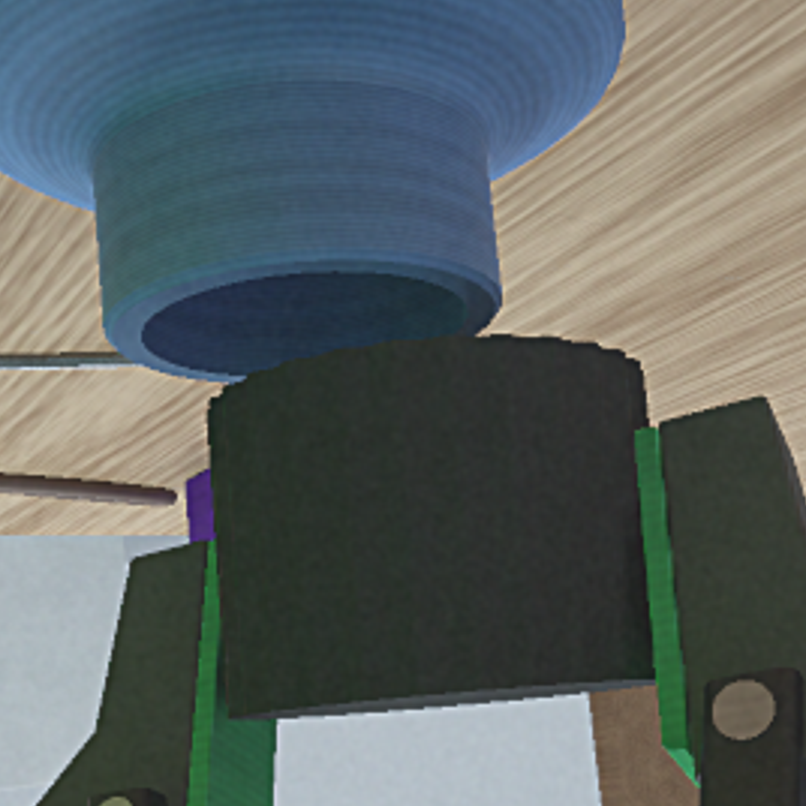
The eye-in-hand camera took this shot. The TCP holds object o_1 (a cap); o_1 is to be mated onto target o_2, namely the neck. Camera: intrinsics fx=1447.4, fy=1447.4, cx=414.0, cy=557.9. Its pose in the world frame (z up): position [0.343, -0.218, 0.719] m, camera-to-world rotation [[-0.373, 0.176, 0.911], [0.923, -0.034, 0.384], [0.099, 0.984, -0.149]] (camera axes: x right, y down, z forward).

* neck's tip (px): (306, 329)
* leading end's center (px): (424, 397)
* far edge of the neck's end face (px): (317, 381)
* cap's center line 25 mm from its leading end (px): (449, 669)
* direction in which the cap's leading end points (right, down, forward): [-0.09, -0.99, 0.13]
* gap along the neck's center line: 5 mm
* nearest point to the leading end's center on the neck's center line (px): (310, 383)

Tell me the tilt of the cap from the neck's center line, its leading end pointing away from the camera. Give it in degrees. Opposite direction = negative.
-1

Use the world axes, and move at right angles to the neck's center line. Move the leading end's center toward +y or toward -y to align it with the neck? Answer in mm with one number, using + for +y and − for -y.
-12

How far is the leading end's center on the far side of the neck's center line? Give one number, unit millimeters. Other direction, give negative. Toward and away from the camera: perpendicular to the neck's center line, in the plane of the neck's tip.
9

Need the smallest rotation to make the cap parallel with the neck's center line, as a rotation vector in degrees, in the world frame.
[0, -1, 0]

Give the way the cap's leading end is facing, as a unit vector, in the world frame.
[-0.02, 0.00, -1.00]

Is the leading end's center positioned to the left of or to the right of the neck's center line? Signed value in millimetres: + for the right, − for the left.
10

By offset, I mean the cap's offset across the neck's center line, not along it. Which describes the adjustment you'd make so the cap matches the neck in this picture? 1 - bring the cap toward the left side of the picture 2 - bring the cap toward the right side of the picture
1
